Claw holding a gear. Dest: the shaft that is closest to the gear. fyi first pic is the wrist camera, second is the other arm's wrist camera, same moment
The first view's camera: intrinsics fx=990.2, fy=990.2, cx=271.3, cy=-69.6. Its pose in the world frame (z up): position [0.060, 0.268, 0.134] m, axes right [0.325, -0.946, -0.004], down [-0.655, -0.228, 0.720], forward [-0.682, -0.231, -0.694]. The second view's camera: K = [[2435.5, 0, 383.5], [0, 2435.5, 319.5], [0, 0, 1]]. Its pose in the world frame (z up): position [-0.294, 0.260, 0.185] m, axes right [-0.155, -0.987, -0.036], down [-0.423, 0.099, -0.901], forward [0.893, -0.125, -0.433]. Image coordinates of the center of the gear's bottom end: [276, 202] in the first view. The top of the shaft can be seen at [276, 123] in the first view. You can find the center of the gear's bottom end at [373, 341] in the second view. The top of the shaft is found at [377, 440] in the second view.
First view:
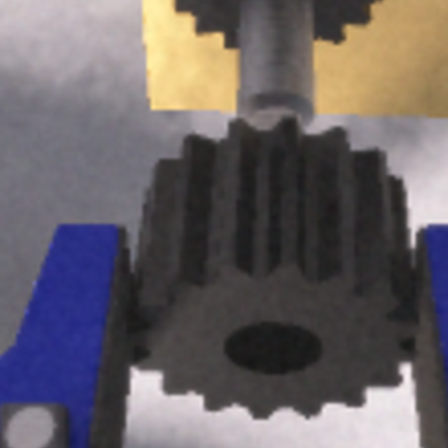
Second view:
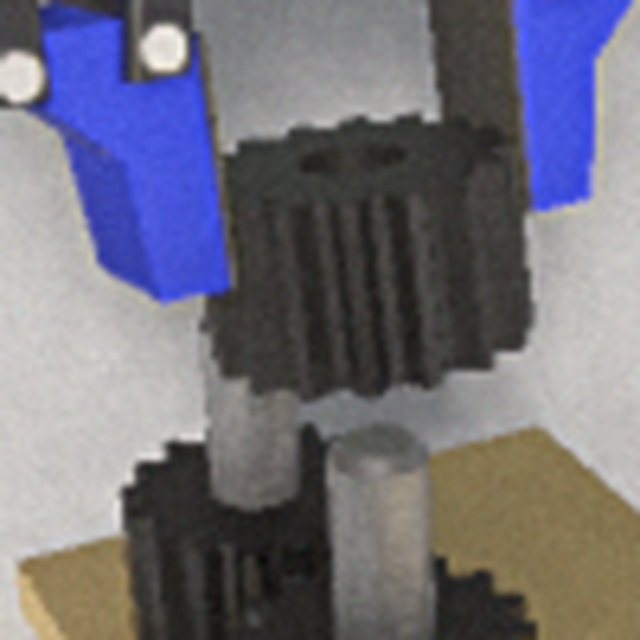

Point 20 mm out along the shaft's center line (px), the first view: [276, 254]
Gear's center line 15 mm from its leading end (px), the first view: [274, 303]
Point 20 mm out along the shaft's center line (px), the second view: [370, 278]
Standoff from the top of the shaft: 1.2 cm
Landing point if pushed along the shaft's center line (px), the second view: [378, 441]
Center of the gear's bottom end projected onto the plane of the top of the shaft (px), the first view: [276, 124]

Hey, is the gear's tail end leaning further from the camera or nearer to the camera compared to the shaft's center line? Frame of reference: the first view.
Nearer

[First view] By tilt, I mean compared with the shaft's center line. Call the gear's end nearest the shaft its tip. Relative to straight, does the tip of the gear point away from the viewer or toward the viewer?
away
